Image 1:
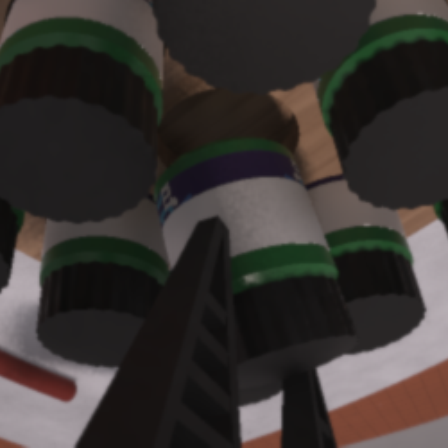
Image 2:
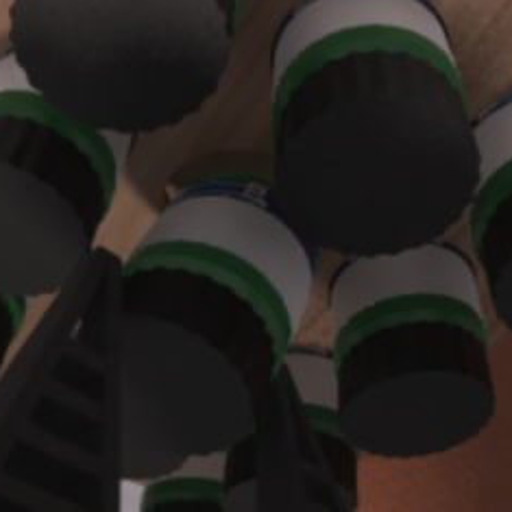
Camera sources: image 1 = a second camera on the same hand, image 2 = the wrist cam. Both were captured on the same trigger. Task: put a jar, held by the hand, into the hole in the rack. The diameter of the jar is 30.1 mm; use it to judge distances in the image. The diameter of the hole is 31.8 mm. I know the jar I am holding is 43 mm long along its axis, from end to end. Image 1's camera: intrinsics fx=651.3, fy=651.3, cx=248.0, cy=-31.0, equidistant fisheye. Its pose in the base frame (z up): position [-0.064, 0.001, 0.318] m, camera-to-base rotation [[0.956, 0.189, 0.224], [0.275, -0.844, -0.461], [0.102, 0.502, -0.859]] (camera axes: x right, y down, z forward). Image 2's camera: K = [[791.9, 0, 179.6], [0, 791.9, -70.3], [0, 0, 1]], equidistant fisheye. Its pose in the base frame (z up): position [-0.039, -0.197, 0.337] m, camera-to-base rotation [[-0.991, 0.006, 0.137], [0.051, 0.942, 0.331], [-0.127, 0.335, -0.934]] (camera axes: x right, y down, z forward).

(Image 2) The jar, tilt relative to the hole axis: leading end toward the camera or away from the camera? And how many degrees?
Away, 7 degrees
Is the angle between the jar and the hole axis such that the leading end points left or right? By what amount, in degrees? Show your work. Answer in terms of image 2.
Leading end at (244, 237)
30 mm back along its center line: (188, 336)
If it were straight, that would be at (231, 360)
The difference has a component of 45.7 px left
At about 6.47 px/mm, that's 45.7 / 6.47 = 7.1 mm
Its rear end leans asin(7.1 / 30) = 14° that way, so its leading end points right
So: Right, 14 degrees
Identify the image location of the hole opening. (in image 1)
(227, 141)
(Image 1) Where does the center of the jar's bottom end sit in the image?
(222, 172)
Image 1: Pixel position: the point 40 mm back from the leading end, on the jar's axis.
(279, 349)
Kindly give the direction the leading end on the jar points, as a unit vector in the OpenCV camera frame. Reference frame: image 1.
[-0.27, -0.65, 0.71]
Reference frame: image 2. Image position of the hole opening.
(239, 214)
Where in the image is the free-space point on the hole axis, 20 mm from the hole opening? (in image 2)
(231, 286)
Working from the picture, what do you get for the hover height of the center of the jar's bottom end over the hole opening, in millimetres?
8.4 mm
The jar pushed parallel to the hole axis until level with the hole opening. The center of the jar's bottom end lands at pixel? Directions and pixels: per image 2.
(246, 209)
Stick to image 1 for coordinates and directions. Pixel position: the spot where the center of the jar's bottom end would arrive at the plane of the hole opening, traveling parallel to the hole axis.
(219, 144)
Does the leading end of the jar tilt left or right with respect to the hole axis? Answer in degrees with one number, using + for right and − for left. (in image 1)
-10
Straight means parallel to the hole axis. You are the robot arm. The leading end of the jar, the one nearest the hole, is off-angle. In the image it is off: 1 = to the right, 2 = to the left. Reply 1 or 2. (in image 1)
2
